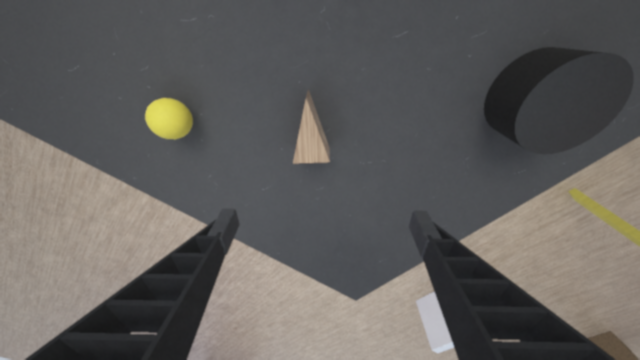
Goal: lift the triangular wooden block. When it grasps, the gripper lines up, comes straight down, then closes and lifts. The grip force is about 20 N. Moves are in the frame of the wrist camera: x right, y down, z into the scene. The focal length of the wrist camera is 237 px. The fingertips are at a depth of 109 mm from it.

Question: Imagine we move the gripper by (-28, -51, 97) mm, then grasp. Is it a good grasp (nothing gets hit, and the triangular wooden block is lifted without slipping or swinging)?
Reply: Yes

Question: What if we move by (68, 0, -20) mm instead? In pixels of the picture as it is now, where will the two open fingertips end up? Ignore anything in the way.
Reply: (399, 224) and (612, 227)

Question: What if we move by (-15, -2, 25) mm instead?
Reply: (227, 205) and (366, 207)

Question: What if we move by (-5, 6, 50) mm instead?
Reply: (256, 214) and (373, 215)

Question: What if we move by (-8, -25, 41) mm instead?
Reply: (248, 167) and (373, 168)
